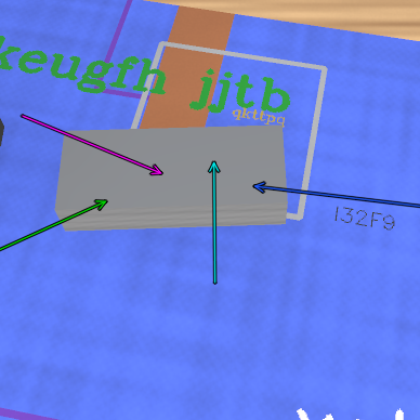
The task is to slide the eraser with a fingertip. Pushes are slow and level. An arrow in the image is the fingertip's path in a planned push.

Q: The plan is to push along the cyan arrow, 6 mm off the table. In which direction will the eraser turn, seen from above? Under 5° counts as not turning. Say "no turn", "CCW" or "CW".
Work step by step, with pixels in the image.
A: The push goes from (215, 282) to (213, 162).
In the image, it goes mostly up.
The center of mass is at (174, 177).
The push's line passes right of the center of mass.
Pushing up, right of the center of mass, turns it counterclockwise.
Answer: CCW
